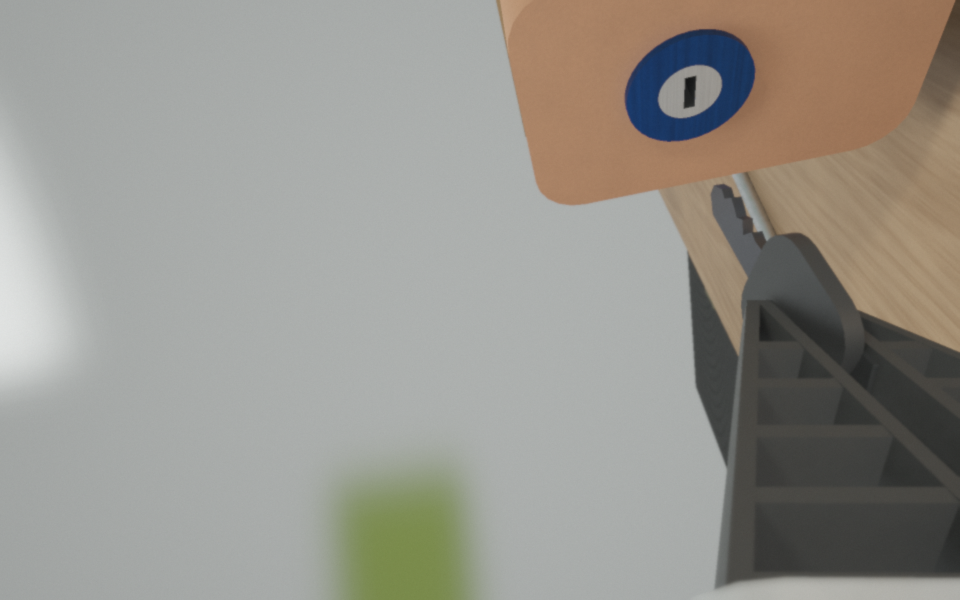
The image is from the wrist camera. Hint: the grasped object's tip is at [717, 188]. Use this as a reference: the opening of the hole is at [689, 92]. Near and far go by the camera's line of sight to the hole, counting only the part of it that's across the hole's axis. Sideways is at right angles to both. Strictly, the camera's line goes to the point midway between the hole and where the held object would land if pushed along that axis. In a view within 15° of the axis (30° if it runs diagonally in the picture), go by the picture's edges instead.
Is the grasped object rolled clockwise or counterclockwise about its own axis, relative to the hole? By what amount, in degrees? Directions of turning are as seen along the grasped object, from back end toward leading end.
11° clockwise
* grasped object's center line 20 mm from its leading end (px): [759, 262]
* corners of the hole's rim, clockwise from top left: [684, 77], [696, 75], [694, 106], [683, 108]
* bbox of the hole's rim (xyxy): [683, 75, 696, 108]
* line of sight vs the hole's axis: 42°
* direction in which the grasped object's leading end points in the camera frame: [-0.18, -0.79, 0.59]
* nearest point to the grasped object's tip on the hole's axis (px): [727, 186]
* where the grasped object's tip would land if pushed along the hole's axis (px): [680, 95]
